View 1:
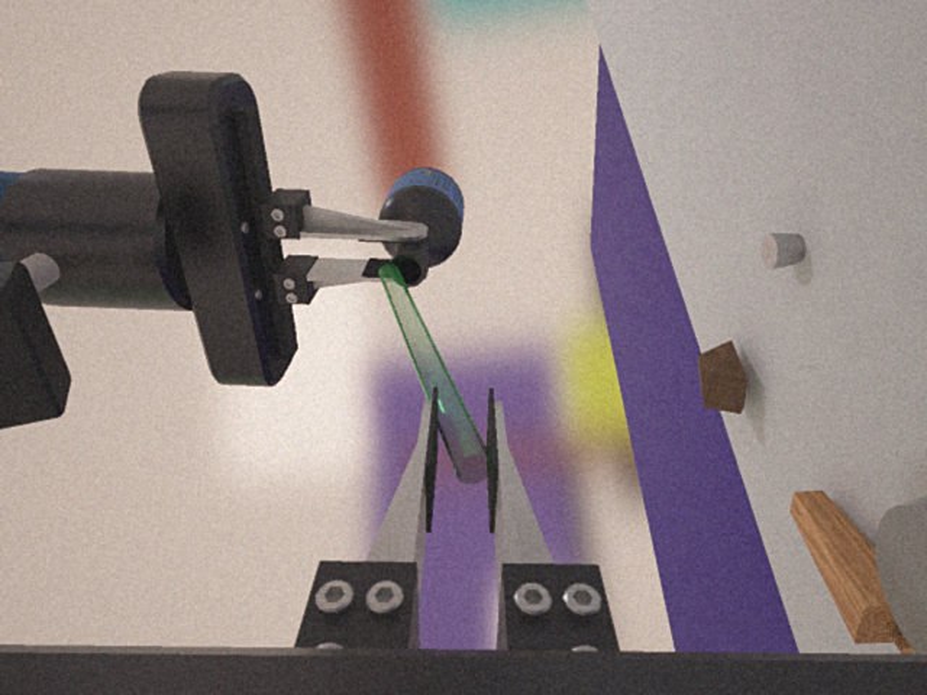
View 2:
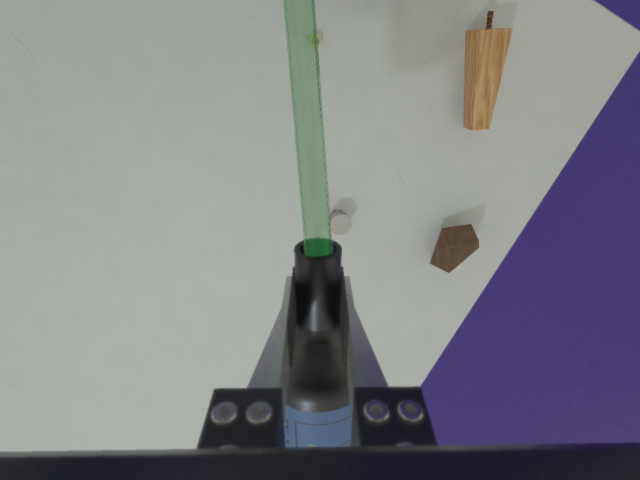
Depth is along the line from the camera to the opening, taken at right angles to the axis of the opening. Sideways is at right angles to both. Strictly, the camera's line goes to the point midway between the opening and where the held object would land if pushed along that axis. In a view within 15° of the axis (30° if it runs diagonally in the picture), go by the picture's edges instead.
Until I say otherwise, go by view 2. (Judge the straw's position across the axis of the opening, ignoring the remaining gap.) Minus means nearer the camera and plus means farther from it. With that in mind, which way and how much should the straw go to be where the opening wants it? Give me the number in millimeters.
+8.1 mm
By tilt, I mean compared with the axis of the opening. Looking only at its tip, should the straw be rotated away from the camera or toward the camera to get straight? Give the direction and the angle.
Away from the camera, 18°
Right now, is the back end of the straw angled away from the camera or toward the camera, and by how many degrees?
Away from the camera, 18 degrees
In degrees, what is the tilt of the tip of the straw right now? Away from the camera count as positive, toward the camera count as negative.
-18°
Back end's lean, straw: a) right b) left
b
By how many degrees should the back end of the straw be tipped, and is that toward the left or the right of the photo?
5°, toward the right.
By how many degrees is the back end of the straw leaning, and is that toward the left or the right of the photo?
5°, toward the left.
